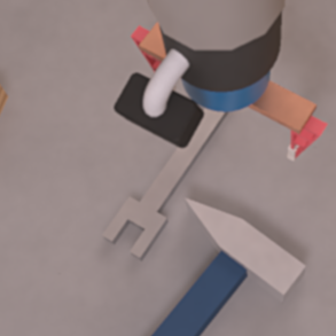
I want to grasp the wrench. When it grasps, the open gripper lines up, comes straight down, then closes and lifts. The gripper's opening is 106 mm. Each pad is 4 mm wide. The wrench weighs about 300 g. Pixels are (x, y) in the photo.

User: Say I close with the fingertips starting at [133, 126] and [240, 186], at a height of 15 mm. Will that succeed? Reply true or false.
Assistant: false
